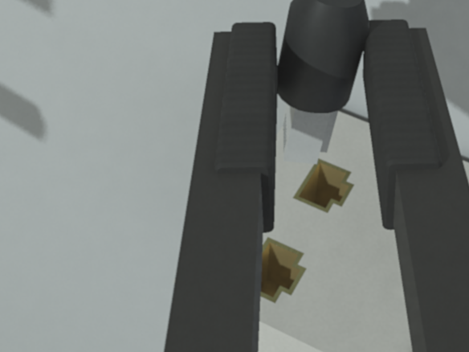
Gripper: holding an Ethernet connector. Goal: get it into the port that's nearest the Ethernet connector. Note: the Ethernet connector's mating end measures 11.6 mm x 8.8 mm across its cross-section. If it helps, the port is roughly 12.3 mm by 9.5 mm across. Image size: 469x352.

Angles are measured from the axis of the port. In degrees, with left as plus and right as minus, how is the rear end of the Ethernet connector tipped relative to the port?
-5°
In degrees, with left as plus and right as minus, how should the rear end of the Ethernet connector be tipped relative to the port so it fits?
+5°
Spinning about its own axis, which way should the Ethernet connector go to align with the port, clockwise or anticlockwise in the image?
It should go clockwise.
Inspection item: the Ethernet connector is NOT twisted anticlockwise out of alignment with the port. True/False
False
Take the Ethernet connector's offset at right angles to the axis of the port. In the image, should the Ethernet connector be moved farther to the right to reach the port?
No
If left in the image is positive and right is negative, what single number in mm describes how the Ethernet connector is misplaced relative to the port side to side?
-3.5 mm
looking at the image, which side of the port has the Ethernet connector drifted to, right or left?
right
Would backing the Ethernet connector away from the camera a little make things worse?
Yes
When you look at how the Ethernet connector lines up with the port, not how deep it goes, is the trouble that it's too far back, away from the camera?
Yes
